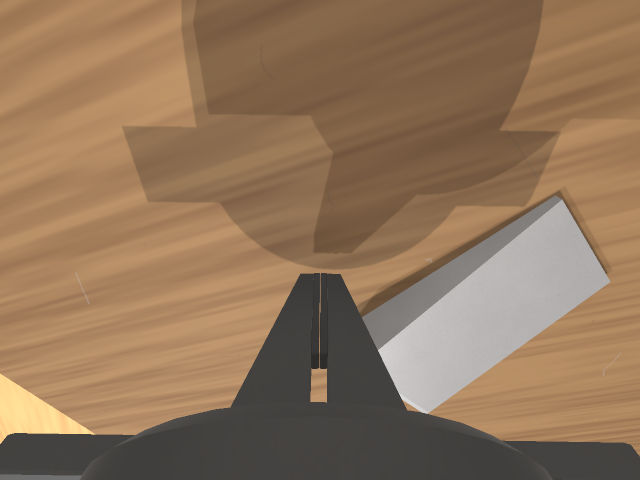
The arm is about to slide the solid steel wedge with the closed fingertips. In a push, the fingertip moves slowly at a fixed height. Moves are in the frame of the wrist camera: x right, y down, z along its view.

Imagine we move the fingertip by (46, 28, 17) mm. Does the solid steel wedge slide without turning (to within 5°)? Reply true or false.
false
